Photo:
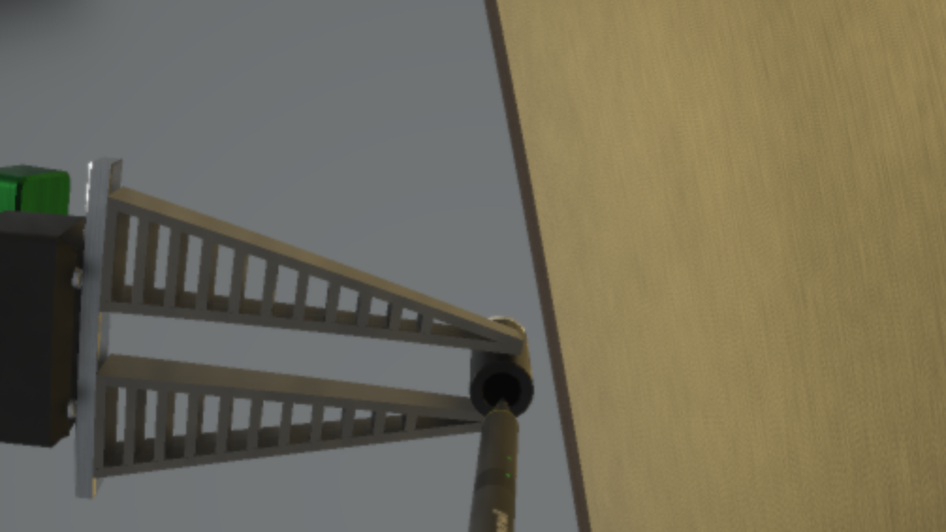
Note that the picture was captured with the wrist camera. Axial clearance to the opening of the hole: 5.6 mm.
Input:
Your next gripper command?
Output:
Tilt the grasped workpiece's tail end 3° right, pivoting on its leading end. Then push it straight in.

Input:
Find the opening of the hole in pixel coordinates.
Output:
(501, 391)

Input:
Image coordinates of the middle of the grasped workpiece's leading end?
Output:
(502, 399)

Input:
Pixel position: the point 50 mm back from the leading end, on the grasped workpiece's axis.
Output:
(495, 486)

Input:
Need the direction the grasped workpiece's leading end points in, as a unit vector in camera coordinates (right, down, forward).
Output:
[0.04, -0.43, 0.90]

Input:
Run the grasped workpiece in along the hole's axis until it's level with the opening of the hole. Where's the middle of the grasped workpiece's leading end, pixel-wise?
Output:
(502, 391)
